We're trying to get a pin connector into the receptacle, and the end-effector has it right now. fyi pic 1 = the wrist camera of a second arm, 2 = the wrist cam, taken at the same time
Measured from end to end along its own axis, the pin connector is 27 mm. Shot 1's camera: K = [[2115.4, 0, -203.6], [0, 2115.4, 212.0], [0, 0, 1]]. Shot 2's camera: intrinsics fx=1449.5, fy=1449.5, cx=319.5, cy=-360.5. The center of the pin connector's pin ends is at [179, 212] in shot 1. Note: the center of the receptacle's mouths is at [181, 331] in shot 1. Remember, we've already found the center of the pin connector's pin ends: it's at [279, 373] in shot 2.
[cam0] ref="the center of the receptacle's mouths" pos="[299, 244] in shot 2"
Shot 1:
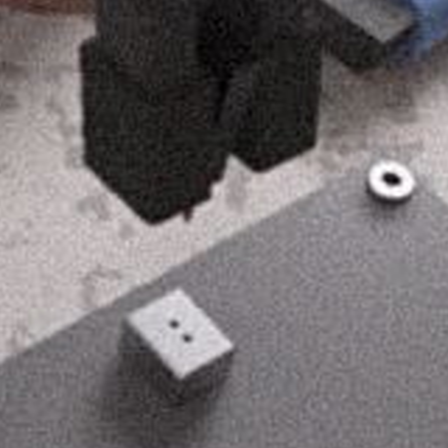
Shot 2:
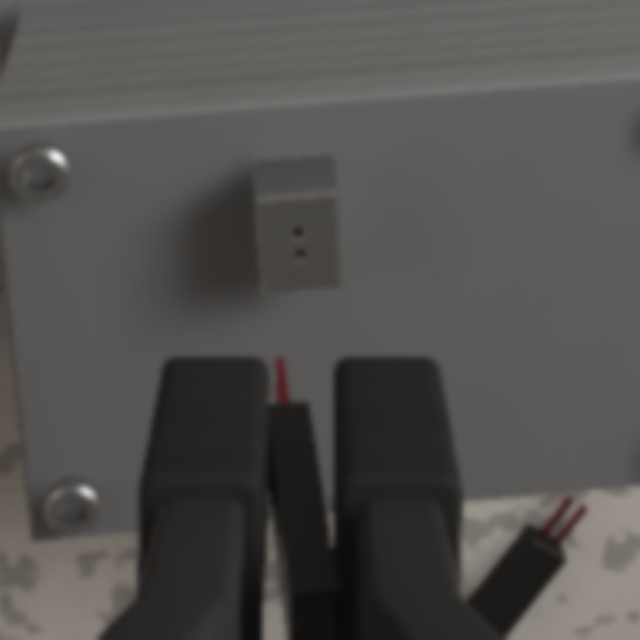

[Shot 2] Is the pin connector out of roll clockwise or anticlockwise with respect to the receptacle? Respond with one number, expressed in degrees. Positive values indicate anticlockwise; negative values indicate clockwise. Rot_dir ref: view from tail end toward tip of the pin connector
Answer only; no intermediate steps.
-4
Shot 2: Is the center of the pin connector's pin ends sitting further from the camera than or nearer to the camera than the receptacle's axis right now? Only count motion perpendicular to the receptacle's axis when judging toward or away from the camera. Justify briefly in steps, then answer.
Shot 2: tip at [279, 373], receptacle at [299, 244]
Shot 1: tip at [179, 212], receptacle at [181, 331]
Let g be the gap along the axis, d the offset away from shot 2's camera, and s the offset to the right in shot 2
s ≈ -2.6 mm
In shot 2 it looks 10.4 mm out along the axis: 0.55 g + 0.83 d + 0.01 s = 10.4
In shot 1 it looks 13.1 mm out along the axis: 0.6 g - 0.51 d + 0.61 s = 13.1
Solving: g = 22.5 mm, d = -2.3 mm
Final answer: nearer
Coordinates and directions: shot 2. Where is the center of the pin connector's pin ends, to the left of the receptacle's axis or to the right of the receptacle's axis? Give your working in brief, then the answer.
Tip at [279, 373], receptacle at [299, 244]
Gap along the axis ≈ 22.4 mm
Pushed straight in, it lands at [272, 226]
Its miss has a component of 25.3 px to the left
Scale that way ≈ 9.61 px/mm
Offset = 25.3 / 9.61 = 2.6 mm
Final answer: left
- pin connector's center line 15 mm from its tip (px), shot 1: [207, 123]
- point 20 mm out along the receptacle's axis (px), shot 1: [207, 229]
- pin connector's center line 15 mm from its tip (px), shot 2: [297, 503]
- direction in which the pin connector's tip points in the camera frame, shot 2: [-0.12, -0.19, 0.98]
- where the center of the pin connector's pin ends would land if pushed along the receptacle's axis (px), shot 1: [152, 327]
